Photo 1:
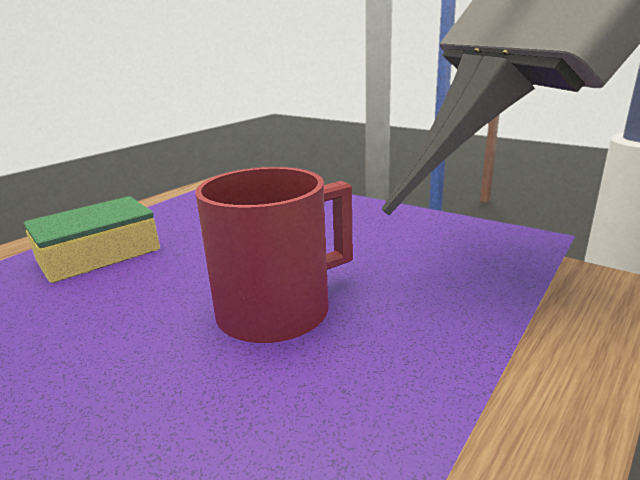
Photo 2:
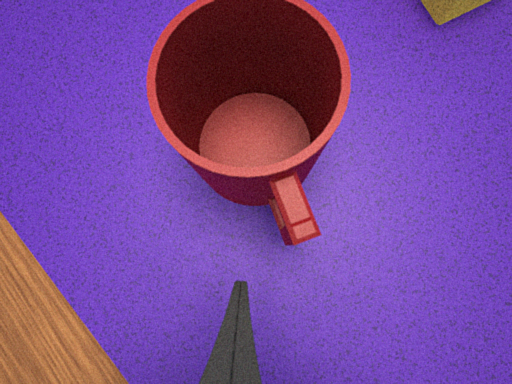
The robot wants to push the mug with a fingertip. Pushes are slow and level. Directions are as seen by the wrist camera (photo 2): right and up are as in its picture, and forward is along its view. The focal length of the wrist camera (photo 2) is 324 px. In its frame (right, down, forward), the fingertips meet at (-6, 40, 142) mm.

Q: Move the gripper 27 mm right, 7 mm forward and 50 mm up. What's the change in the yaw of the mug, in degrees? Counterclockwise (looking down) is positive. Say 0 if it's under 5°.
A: 18

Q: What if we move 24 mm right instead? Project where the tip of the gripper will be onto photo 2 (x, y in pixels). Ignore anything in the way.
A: (295, 284)

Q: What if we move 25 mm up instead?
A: (241, 227)

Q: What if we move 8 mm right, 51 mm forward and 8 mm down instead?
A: (258, 273)

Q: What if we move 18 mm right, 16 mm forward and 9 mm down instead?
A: (278, 293)

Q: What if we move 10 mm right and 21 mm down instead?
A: (265, 332)

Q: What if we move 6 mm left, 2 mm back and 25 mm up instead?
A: (226, 228)

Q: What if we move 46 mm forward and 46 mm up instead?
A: (244, 182)
